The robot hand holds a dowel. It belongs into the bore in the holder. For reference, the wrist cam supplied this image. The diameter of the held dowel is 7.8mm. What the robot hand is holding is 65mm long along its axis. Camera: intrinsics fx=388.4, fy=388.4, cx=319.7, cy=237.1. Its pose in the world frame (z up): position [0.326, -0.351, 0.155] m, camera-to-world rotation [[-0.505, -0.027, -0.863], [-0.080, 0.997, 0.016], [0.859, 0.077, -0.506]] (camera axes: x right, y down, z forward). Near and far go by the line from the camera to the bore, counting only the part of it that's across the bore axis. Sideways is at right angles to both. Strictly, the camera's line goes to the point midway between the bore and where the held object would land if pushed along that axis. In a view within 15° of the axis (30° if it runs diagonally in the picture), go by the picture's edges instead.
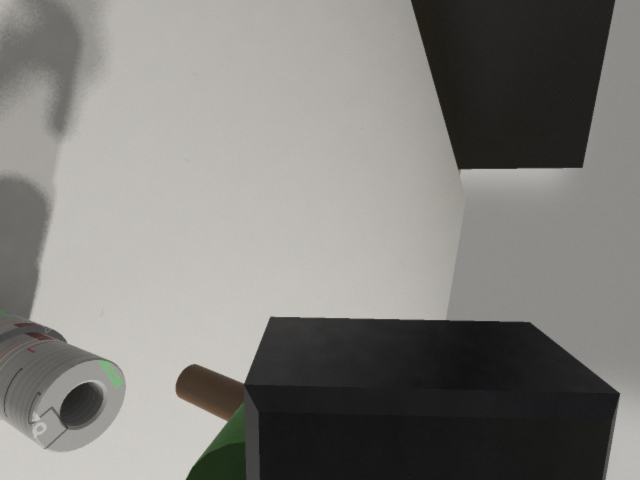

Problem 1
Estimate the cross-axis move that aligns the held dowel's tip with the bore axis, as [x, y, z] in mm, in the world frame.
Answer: [9.0, 9.7, 0.0]
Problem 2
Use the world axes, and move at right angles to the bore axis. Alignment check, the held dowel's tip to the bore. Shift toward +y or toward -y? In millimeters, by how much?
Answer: 10 mm +y
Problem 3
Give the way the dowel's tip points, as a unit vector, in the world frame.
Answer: [-0.02, -0.03, -1.00]
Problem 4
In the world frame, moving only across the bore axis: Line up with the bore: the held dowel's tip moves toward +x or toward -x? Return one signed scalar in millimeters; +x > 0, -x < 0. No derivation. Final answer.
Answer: 9
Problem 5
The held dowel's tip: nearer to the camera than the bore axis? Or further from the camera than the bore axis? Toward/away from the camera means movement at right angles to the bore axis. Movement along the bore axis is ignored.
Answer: further
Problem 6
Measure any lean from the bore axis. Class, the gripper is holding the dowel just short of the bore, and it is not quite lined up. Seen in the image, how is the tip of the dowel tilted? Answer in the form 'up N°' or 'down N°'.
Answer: up 2°
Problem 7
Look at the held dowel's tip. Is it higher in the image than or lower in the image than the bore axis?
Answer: higher
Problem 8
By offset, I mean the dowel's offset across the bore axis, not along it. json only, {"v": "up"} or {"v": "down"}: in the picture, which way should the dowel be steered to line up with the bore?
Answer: {"v": "down"}
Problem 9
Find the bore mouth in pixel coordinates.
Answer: [84, 404]
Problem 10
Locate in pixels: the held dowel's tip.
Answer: [189, 381]
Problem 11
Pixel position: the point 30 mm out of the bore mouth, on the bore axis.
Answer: [166, 448]
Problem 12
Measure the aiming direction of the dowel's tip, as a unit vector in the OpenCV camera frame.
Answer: [-0.85, -0.11, 0.52]
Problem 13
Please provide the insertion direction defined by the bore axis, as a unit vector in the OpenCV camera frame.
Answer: [-0.86, -0.08, 0.51]
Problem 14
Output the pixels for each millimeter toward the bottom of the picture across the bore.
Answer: 5.0
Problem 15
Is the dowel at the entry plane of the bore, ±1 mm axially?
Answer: no
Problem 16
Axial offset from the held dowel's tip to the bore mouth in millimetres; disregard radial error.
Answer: 25 mm
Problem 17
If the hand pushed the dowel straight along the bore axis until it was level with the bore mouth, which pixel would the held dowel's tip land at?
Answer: [122, 355]
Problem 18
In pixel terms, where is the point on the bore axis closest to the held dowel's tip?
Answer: [151, 440]
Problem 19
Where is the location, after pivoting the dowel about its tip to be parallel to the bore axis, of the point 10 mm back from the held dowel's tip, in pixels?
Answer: [222, 393]
